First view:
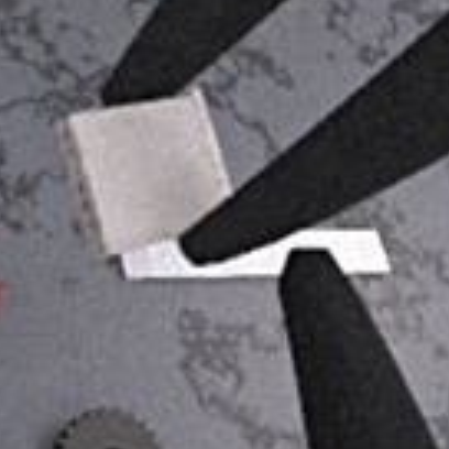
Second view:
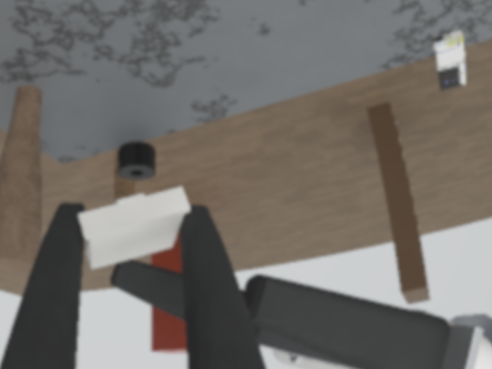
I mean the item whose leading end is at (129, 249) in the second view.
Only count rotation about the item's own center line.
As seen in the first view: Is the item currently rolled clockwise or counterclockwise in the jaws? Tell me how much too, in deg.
Clockwise, 18 degrees
